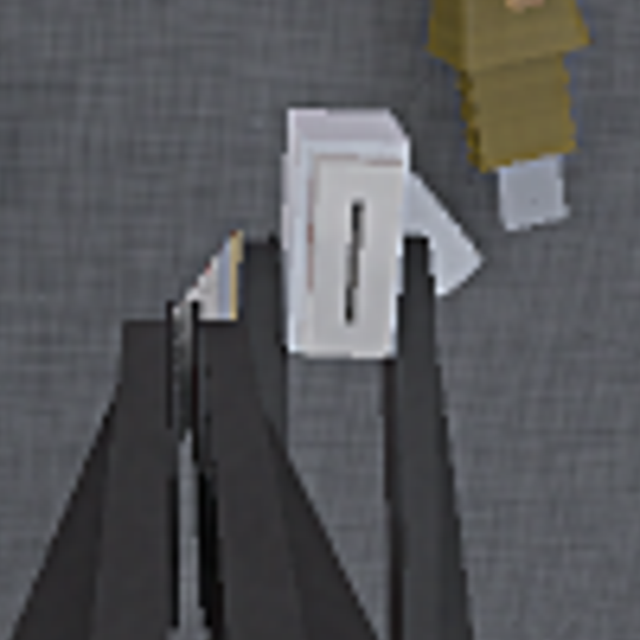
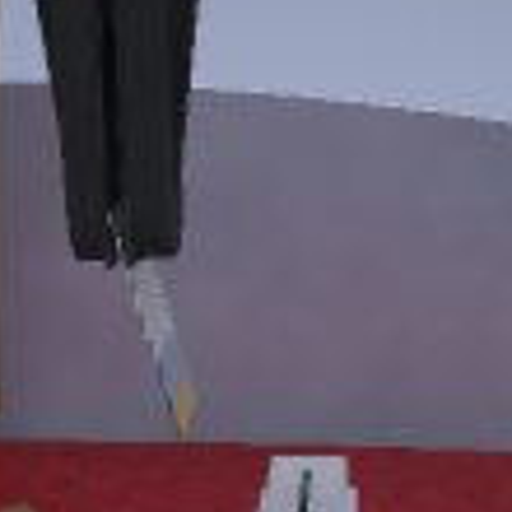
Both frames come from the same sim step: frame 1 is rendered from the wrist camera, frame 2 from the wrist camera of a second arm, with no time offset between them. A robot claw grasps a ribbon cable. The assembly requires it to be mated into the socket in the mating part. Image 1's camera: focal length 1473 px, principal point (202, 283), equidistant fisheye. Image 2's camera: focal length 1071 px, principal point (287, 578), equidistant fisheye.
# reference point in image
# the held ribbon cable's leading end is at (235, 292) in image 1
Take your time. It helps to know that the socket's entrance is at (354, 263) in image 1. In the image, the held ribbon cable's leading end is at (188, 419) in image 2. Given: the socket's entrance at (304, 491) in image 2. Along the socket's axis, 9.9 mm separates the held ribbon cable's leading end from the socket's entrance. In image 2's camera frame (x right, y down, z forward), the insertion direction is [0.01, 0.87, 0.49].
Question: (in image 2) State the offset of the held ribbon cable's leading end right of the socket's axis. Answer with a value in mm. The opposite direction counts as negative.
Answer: -14.3
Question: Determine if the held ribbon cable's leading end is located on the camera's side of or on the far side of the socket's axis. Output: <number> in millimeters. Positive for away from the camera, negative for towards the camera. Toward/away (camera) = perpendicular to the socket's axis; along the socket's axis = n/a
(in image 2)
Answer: 1.1
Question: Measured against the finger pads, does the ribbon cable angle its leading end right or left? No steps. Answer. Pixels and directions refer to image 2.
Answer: Right
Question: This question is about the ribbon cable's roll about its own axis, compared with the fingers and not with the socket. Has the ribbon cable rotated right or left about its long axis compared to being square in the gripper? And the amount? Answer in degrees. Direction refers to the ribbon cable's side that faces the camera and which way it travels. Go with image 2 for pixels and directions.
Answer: 0.1° left
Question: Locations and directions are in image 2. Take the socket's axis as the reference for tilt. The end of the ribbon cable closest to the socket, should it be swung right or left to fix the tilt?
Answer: It should be swung left.
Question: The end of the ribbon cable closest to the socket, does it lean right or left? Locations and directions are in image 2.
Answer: It leans right.
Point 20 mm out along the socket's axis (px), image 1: (377, 322)
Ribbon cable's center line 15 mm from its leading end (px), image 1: (205, 337)
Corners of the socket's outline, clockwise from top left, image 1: (353, 202), (363, 203), (354, 322), (344, 322)
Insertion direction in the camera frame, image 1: [-0.02, -0.32, 0.95]
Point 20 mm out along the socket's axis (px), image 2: (303, 339)
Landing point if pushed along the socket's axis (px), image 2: (192, 491)
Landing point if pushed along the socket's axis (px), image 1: (231, 264)
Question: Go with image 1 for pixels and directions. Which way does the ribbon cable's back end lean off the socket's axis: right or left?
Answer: Left
